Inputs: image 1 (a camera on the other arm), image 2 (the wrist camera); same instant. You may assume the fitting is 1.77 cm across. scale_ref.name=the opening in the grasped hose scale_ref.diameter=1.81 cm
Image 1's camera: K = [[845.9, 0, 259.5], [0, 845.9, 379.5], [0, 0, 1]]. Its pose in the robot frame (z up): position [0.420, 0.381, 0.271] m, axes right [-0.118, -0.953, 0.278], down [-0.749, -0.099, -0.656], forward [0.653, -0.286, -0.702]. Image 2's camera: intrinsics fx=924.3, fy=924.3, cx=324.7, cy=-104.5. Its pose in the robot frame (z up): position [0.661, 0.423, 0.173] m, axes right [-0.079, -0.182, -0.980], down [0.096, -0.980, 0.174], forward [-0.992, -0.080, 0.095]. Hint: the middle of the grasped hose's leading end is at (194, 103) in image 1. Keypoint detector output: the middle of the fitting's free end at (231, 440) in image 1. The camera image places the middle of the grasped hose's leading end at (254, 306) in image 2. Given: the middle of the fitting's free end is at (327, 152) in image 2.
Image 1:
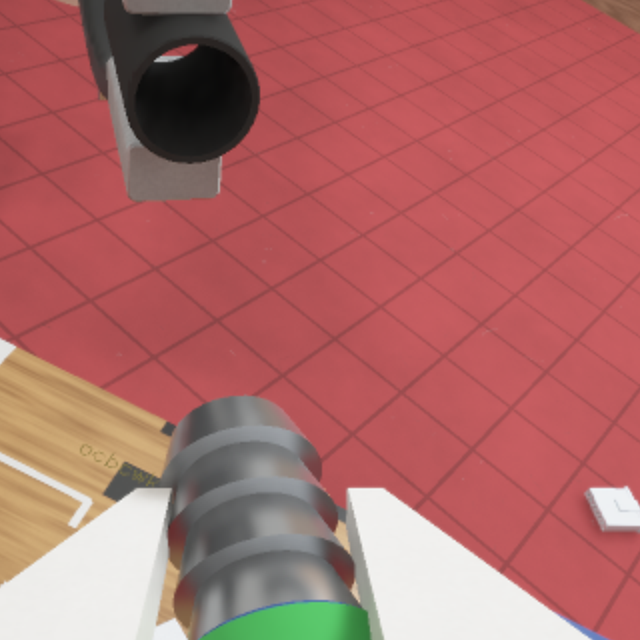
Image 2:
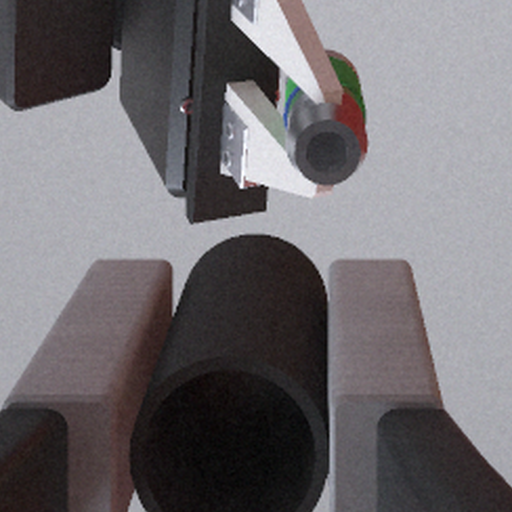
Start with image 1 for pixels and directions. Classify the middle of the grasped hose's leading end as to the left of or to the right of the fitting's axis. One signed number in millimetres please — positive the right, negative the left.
6.2
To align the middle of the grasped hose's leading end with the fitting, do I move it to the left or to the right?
left
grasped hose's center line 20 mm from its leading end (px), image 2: (242, 379)
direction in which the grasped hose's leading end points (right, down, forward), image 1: [0.22, 0.69, -0.69]
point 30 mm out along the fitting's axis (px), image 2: (331, 206)
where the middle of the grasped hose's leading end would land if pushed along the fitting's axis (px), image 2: (271, 169)
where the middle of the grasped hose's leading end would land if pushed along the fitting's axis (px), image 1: (270, 360)
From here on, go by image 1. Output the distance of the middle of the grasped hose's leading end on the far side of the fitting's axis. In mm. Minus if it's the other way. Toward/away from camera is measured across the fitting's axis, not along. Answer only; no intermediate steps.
-10.4
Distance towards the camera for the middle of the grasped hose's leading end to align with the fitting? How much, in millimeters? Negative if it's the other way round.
-10.4
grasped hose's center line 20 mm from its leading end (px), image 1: (174, 48)
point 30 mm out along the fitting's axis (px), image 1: (195, 280)
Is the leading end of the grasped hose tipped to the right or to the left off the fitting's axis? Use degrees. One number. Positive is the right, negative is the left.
2
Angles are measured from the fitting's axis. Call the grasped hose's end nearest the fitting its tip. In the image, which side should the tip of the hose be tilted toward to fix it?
Left
